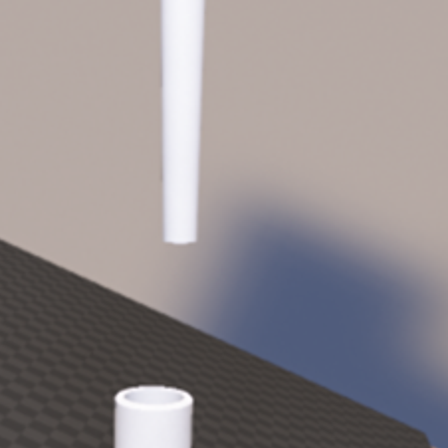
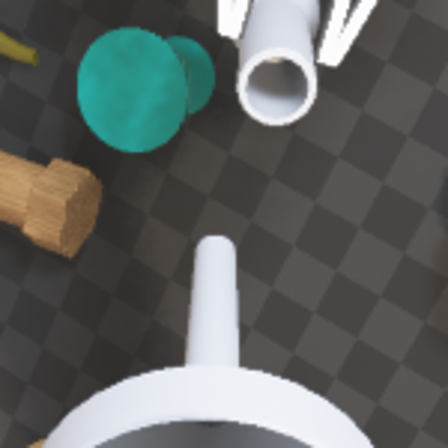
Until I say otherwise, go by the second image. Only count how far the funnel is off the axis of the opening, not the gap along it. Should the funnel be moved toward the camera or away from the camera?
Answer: toward the camera
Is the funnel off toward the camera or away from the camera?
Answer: away from the camera
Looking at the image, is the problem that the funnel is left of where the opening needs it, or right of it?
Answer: It's left of it.
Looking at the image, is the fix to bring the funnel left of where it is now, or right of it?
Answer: The fix is to bring it right.
